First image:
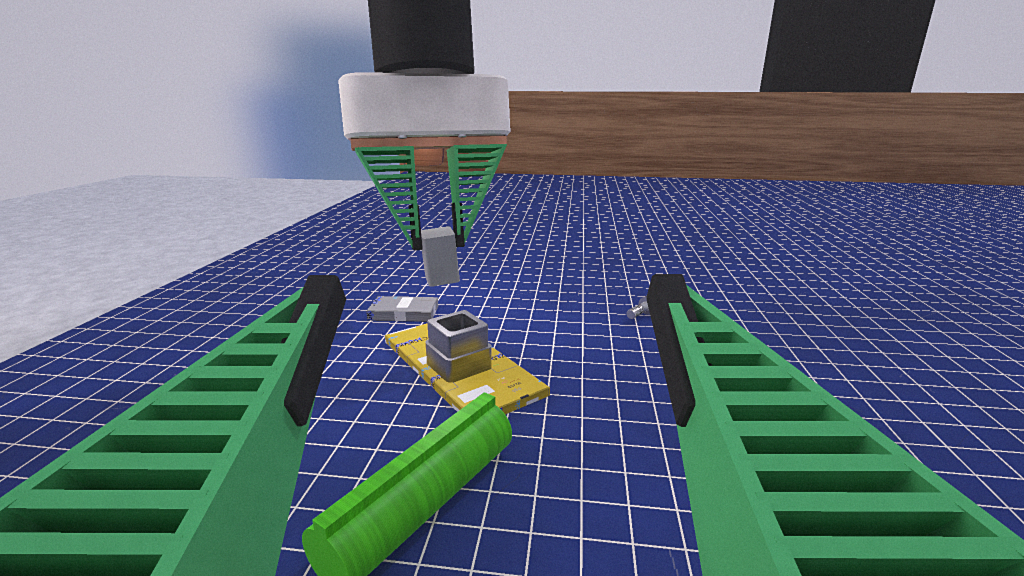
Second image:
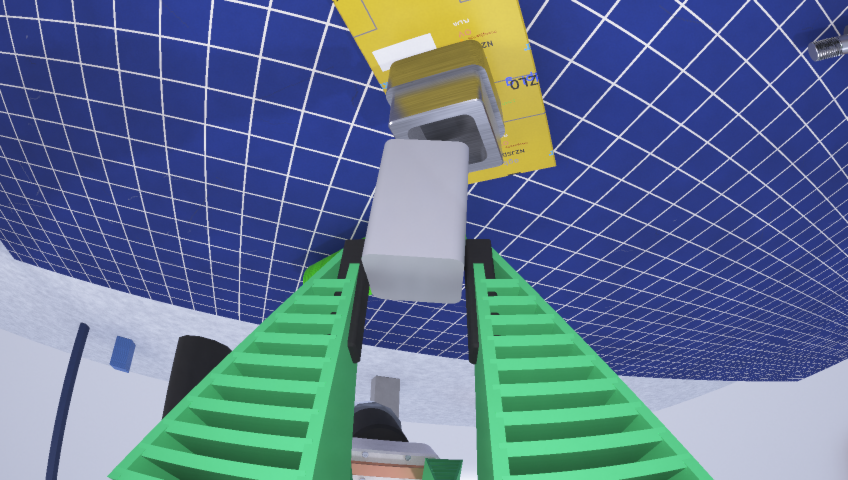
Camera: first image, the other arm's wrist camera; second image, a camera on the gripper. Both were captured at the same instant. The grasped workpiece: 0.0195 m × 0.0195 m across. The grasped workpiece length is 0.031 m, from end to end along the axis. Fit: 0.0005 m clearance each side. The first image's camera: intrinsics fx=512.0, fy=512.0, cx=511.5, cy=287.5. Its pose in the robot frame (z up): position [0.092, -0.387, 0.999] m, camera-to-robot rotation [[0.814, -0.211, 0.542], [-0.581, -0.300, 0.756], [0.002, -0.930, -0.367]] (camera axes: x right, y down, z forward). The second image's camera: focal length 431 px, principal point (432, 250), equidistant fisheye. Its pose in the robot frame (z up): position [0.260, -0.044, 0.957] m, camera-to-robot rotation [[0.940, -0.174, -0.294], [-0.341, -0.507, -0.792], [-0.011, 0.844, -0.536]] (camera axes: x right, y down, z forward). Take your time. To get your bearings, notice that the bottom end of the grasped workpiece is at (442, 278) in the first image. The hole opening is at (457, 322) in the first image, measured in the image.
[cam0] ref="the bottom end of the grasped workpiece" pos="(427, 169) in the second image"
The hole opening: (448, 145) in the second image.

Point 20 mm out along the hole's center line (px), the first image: (456, 292)
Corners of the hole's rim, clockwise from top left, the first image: (434, 320), (463, 312), (480, 324), (450, 332)
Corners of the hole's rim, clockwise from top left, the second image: (404, 129), (471, 112), (489, 160), (428, 173)
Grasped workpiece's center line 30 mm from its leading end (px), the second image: (414, 278)
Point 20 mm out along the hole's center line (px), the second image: (449, 195)
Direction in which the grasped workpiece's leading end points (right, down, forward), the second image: [0.08, -0.85, 0.52]
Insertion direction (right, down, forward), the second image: [0.01, -0.84, 0.54]
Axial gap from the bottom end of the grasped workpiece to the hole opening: 0.0242 m
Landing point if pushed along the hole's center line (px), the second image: (428, 107)
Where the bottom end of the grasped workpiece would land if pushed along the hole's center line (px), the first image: (444, 313)

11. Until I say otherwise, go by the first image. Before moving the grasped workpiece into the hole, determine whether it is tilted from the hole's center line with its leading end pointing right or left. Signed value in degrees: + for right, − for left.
4

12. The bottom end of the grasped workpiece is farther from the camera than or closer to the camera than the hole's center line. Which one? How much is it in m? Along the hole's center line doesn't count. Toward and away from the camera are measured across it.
Farther, 0.0139 m

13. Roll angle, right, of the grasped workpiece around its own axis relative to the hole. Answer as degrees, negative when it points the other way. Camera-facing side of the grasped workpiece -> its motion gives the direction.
-19

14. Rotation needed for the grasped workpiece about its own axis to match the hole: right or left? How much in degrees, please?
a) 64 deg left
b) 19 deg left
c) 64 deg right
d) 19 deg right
d

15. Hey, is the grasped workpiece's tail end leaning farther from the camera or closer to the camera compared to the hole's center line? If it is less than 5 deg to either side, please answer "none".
none

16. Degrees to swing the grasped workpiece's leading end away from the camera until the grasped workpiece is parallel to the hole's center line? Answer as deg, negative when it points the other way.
-1
